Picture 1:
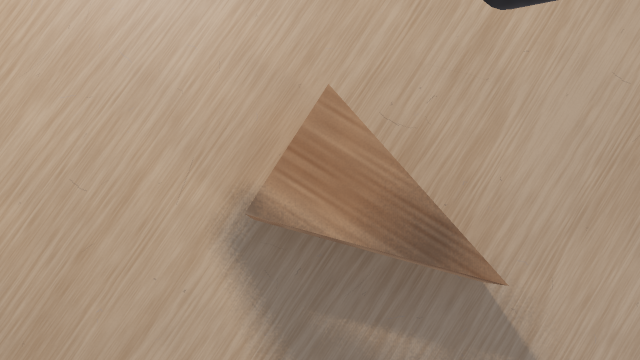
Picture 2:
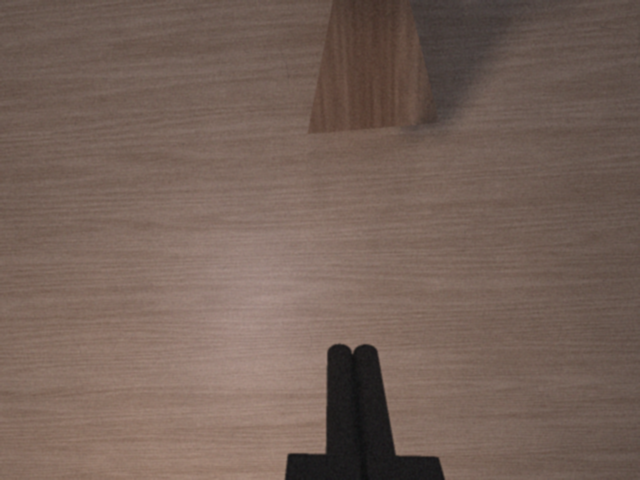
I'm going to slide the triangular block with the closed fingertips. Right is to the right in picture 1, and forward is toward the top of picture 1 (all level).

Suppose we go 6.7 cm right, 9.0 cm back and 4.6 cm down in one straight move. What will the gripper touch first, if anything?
Nothing
